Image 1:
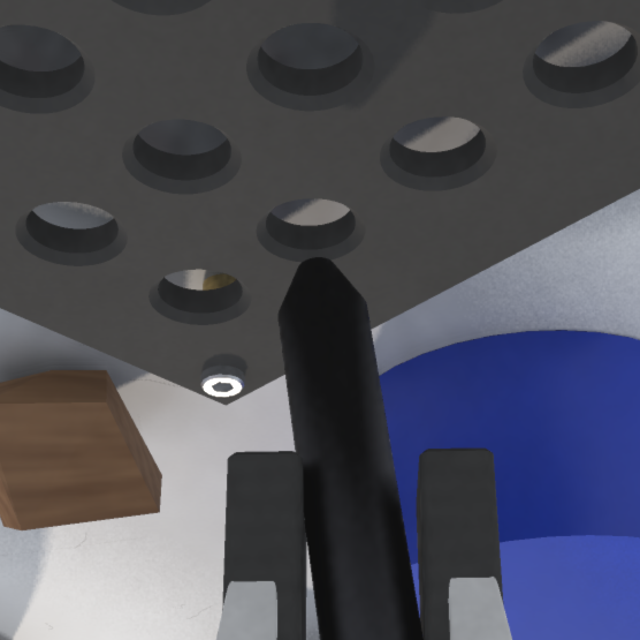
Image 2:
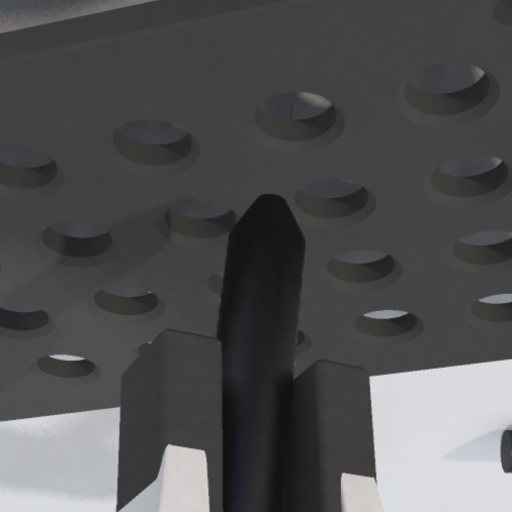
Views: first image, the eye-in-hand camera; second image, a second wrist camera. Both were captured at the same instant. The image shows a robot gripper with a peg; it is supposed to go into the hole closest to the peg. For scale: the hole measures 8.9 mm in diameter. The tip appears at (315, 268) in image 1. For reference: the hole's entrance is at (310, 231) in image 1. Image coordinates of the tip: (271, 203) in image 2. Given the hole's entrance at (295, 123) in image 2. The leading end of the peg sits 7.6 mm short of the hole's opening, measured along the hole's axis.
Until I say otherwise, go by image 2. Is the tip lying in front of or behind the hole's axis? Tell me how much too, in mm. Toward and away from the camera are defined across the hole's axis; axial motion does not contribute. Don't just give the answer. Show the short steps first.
Image 2: tip at (271, 203), hole at (295, 123)
Image 1: tip at (315, 268), hole at (310, 231)
Let g be the gap along the axis, d the offset away from image 2's camera, and s the offset to the right in image 2
s ≈ -2.7 mm
In image 2 it looks 8.5 mm out along the axis: 0.8 g + 0.61 d + 0.01 s = 8.5
In image 1 it looks 3.4 mm out along the axis: 0.81 g - 0.51 d + 0.28 s = 3.4
Solving: g = 7.6 mm, d = 4.0 mm
So: behind, 4.0 mm
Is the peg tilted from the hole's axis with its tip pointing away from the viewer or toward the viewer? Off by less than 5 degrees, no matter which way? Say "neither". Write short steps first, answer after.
If it were straight, the peg would be seen about 56° from end-on
It's seen about 54° from end-on
Its rear end leans 56 - 54 = 2° toward the viewer, so its tip points away from the viewer
So: neither
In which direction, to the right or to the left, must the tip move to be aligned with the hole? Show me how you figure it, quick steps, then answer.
Tip at (271, 203), hole at (295, 123)
Gap along the axis ≈ 7.6 mm
Pushed straight in, it lands at (271, 146)
Its miss has a component of 24.3 px to the left
Scale that way ≈ 9.11 px/mm
Offset = 24.3 / 9.11 = 2.7 mm
So: right
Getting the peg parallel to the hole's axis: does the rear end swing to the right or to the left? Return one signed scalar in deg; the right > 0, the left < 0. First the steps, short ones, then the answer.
Tip at (271, 203)
30 mm back along its center line: (243, 456)
If it were straight, that would be at (271, 462)
The difference has a component of 28.6 px to the left
At about 10.41 px/mm, that's 28.6 / 10.41 = 2.7 mm
Its rear end leans asin(2.7 / 30) = 5° that way, so its tip points to the right
So: 5
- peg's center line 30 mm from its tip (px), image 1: (360, 566)
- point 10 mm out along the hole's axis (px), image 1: (313, 317)
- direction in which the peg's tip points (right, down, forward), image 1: [-0.14, -0.86, 0.48]
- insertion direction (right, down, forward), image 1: [-0.04, -0.88, 0.48]
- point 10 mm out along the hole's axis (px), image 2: (296, 200)
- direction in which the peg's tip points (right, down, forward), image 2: [0.10, -0.85, 0.52]
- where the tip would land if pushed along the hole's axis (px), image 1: (314, 201)
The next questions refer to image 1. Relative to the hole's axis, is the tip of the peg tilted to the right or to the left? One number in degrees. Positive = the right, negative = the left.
-6
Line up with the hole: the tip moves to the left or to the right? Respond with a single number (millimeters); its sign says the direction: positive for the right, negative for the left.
-0.4
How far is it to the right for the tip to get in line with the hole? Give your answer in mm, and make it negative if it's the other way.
-0.4
